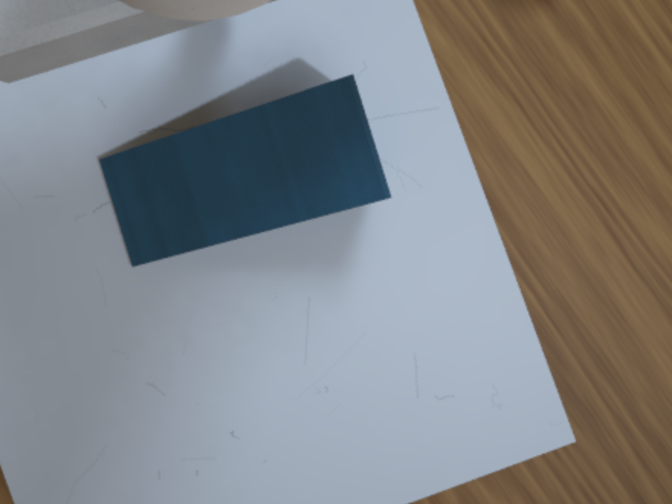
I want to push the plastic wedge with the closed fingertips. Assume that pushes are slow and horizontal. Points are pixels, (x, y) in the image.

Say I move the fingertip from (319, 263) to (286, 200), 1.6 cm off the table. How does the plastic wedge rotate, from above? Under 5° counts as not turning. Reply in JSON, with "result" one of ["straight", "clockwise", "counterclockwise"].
{"result": "straight"}
